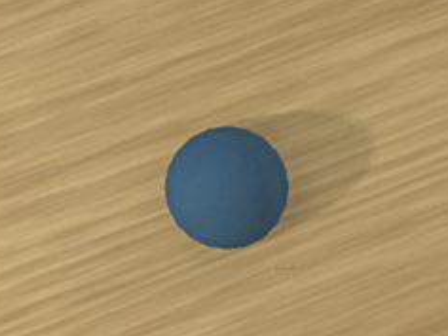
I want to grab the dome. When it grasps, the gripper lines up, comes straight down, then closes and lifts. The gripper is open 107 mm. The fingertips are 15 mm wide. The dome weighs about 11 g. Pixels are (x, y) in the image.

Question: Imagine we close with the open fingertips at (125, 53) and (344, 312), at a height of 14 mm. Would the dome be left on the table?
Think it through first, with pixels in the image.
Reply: Way in: clear.
The fingers overlap it by 6 mm from their tips.
They meet a corner or a slope.
That's too steep for friction to hold.
Answer: Yes.
